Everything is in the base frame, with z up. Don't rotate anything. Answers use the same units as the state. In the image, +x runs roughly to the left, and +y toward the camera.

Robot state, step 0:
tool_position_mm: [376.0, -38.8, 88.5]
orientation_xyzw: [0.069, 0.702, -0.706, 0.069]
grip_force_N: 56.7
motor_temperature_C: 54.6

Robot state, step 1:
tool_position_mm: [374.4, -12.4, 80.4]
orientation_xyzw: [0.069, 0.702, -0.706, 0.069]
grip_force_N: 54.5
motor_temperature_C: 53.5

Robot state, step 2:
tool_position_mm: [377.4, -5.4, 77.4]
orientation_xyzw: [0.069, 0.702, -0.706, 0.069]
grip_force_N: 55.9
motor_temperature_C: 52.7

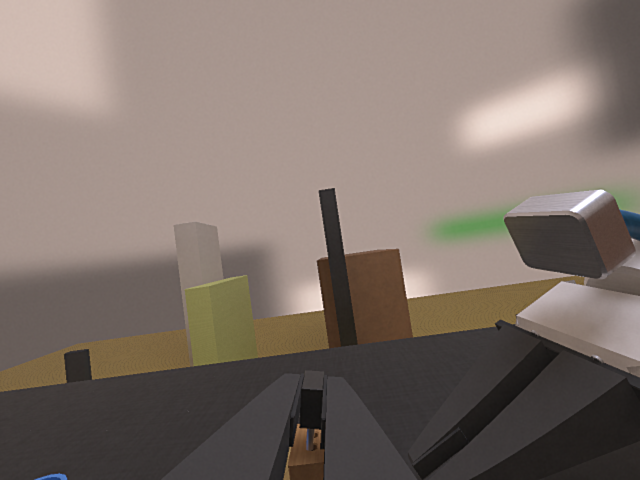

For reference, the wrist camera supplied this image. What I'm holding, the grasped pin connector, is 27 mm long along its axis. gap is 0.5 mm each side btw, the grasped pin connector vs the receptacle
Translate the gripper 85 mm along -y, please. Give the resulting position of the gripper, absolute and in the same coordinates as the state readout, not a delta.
[377.4, -90.4, 77.4]
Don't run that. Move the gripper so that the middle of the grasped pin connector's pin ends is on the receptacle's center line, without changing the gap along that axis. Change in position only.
[-0.7, -3.5, 0.0]
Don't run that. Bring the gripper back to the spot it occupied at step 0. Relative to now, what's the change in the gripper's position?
[-1.4, -33.4, 11.1]
